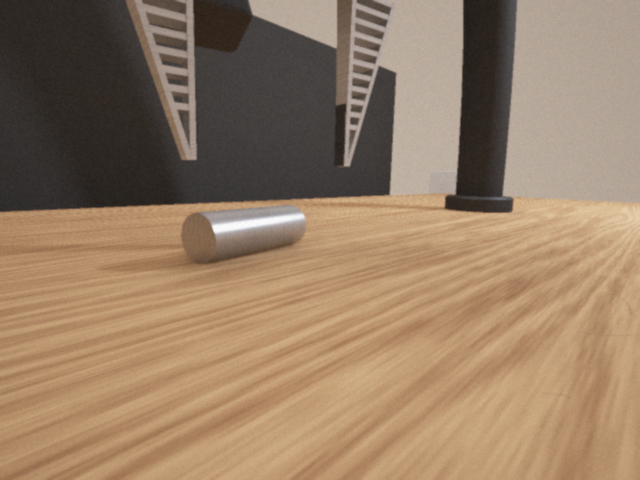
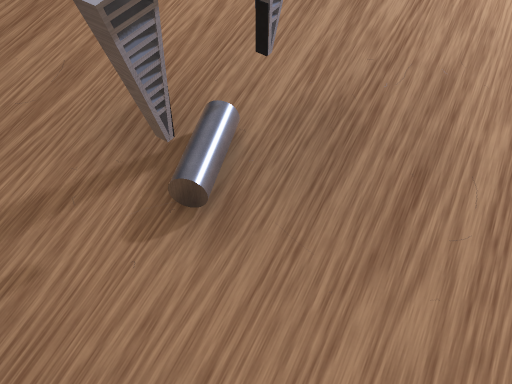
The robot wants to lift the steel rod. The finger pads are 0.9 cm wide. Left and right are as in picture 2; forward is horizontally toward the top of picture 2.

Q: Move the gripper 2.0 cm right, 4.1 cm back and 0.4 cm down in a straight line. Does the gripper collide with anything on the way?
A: No
